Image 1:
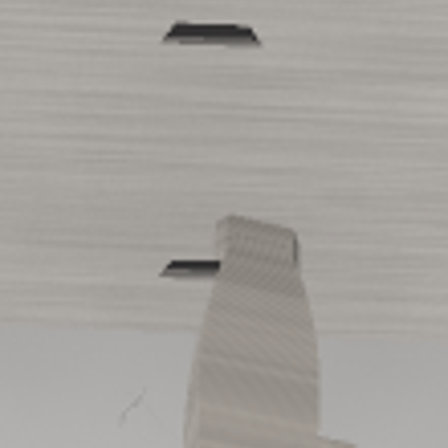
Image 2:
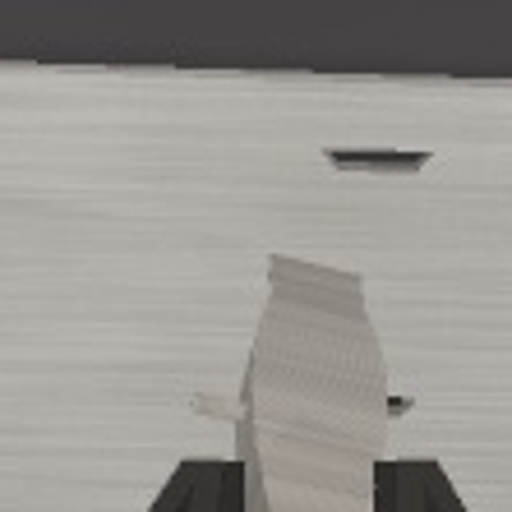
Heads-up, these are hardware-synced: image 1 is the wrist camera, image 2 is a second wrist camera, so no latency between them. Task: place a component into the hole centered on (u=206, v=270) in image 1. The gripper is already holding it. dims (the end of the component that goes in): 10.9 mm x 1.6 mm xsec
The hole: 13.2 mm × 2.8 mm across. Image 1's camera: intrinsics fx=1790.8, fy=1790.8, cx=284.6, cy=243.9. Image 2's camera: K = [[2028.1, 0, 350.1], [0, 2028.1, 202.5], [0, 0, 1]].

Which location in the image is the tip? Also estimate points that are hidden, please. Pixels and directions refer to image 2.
(314, 270)

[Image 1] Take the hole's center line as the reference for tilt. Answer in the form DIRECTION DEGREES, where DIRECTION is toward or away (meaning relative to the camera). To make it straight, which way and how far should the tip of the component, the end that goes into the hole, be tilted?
away 6

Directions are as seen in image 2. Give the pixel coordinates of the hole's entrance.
(376, 161)

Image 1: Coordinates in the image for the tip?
(258, 225)

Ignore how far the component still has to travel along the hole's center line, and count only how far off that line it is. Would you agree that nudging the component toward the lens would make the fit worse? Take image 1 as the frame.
Yes

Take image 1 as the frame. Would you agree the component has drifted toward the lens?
Yes

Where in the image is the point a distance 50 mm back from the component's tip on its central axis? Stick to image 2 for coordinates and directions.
(309, 477)

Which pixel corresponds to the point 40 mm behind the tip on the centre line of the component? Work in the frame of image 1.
(251, 428)

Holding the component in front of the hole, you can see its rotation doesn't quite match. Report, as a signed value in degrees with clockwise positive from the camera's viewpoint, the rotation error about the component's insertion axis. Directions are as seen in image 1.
+13 degrees

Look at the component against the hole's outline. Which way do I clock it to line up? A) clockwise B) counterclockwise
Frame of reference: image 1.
B

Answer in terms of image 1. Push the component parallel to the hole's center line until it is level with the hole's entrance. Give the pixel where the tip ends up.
(260, 200)

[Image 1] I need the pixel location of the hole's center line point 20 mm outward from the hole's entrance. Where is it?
(198, 347)

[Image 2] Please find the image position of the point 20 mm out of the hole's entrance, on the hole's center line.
(380, 242)

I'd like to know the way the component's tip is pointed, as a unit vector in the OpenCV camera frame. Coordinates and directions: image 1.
[0.01, -0.56, 0.83]

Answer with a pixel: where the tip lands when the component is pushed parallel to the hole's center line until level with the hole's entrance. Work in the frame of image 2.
(314, 241)
